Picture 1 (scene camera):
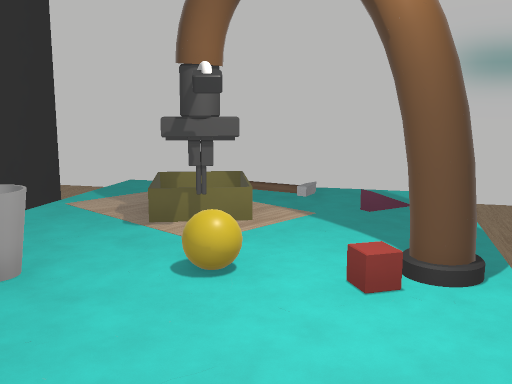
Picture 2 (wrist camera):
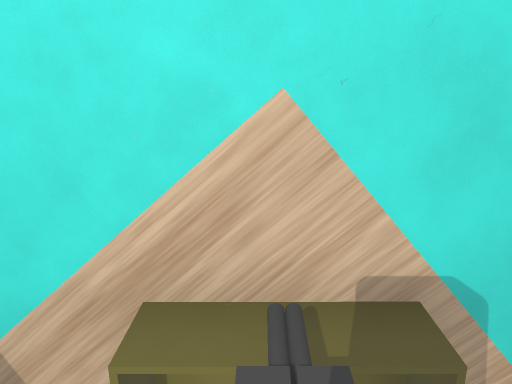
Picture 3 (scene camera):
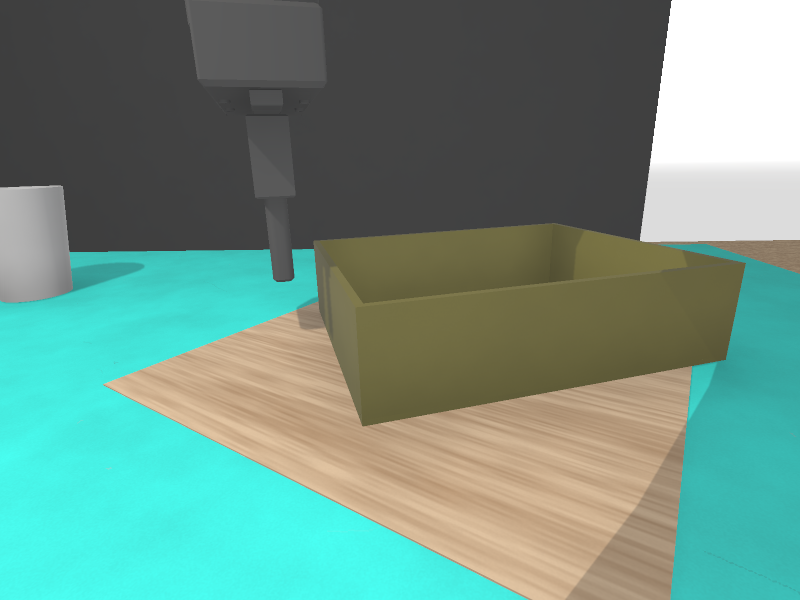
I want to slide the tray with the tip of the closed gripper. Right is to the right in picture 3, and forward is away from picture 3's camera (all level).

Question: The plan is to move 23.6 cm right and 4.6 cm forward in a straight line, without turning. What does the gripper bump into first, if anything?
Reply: The tray
